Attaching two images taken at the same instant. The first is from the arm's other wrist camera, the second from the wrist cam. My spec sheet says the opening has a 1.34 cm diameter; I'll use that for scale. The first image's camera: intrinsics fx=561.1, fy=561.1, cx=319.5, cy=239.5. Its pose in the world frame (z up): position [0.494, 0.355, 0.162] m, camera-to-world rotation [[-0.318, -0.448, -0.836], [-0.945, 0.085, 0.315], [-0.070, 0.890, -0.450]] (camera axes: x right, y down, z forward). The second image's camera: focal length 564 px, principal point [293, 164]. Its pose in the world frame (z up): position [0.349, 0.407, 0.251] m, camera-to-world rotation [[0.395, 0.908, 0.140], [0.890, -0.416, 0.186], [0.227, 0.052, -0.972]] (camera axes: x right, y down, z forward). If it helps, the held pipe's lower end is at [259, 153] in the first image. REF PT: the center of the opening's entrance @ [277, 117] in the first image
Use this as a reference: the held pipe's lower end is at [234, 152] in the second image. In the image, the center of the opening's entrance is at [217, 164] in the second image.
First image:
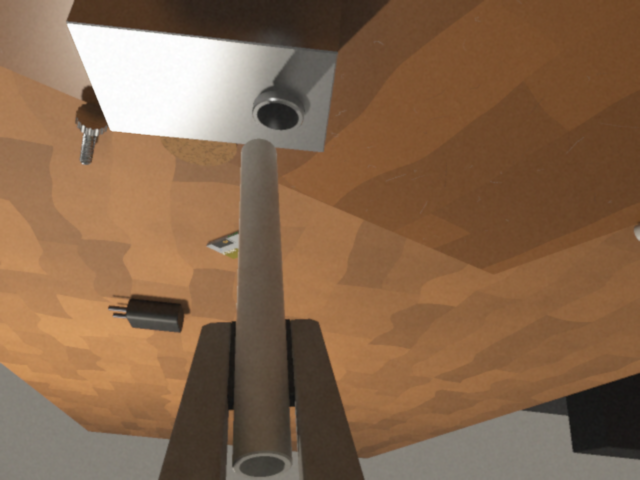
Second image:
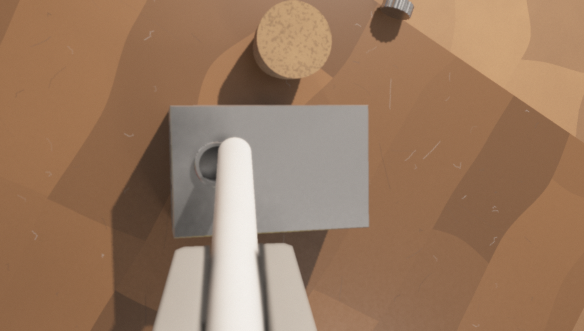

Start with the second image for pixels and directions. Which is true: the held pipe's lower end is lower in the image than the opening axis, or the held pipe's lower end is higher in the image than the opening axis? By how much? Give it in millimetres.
4.6 mm higher
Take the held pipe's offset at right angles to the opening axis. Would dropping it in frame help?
Yes
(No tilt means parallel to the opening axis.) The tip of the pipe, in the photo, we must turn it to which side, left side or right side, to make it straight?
left
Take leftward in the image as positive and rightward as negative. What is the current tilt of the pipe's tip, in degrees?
-6.8°
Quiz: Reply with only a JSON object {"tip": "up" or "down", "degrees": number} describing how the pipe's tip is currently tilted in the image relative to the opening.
{"tip": "up", "degrees": 20.7}
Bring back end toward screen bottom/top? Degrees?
Toward screen top, 20.7°
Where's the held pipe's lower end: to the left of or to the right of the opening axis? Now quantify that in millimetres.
4.6 mm right
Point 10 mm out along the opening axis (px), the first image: [274, 142]
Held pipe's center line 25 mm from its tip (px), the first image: [259, 204]
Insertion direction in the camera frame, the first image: [0.07, -0.89, 0.45]
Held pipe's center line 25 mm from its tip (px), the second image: [234, 185]
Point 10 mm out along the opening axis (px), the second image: [220, 166]
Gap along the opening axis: 11.5 mm
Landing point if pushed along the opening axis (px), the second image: [230, 151]
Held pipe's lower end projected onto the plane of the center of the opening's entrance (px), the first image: [263, 124]
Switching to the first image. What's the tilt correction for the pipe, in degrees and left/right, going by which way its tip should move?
5.3° right
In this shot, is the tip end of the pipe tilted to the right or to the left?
It's tilted to the left.
